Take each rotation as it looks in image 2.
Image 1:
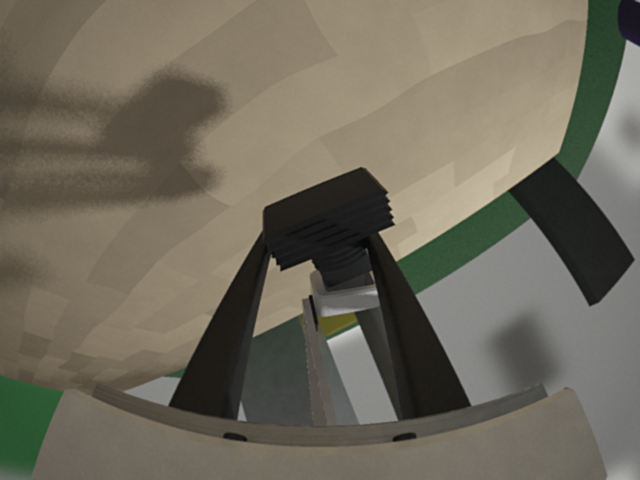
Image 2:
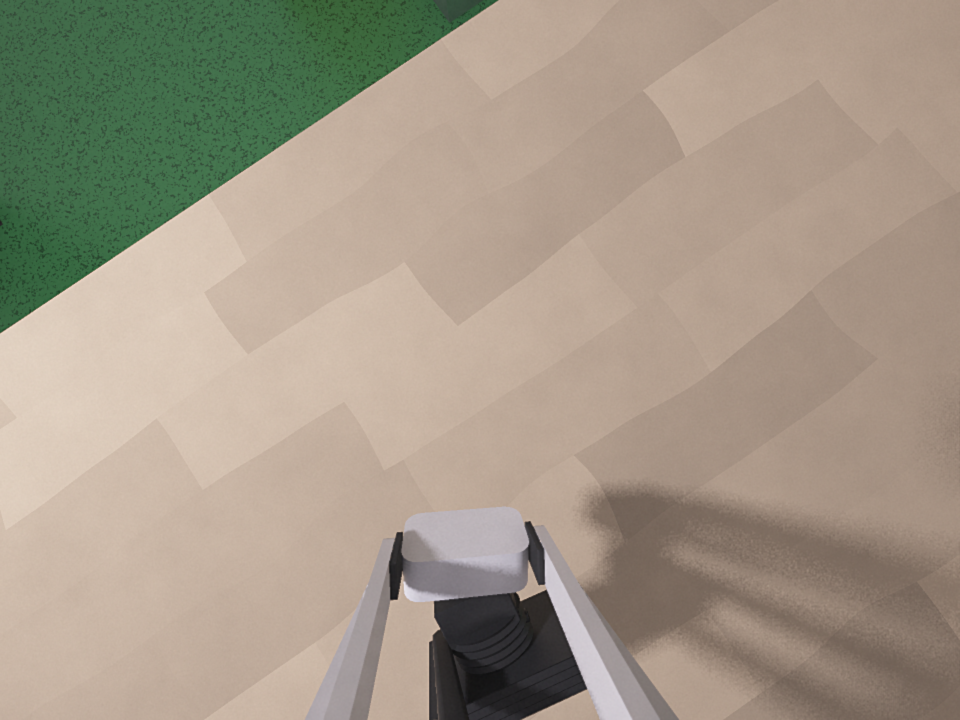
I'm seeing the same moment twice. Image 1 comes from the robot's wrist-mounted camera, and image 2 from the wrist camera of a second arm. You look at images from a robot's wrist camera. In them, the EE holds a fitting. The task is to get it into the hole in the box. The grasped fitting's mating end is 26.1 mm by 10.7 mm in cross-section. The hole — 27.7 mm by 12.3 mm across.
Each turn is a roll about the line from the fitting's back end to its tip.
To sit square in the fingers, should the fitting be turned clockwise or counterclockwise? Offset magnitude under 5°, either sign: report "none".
counterclockwise
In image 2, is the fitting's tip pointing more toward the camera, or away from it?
toward
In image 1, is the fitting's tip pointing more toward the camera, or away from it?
away
